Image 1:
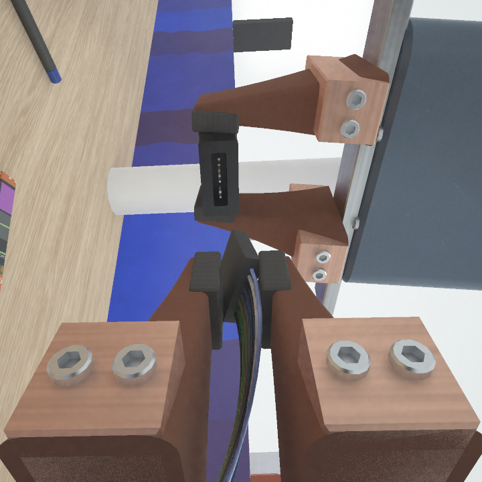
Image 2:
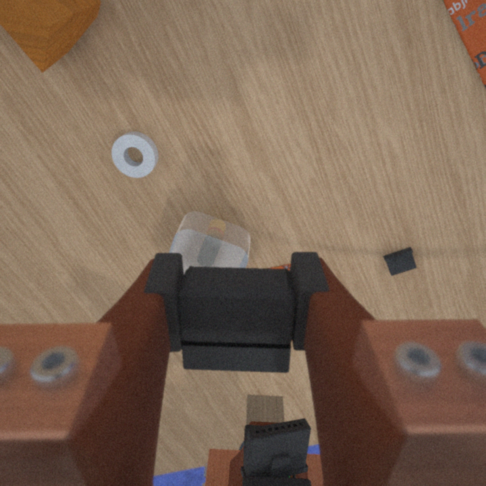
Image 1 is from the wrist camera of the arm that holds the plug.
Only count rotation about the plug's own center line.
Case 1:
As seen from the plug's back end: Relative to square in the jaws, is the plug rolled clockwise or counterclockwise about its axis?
Clockwise
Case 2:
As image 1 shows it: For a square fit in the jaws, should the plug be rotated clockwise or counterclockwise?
Counterclockwise
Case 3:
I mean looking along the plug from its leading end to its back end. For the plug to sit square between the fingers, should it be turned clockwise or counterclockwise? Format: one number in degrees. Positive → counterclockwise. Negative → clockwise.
-18
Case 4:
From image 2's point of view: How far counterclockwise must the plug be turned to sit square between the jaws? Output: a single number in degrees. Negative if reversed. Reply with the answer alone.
-18
